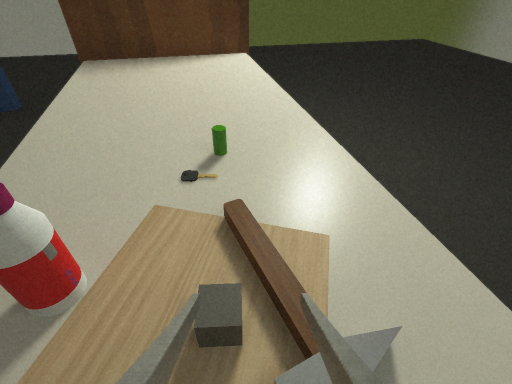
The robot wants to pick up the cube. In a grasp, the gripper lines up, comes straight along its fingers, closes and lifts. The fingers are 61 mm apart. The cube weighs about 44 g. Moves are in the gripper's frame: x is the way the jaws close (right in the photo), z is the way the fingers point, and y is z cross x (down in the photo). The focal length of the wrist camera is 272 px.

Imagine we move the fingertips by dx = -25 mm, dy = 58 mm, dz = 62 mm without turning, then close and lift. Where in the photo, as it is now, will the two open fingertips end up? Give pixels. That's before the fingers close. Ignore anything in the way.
[183, 340] and [256, 340]

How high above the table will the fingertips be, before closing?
9 mm

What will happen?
It's held firmly, and lifts cleanly.
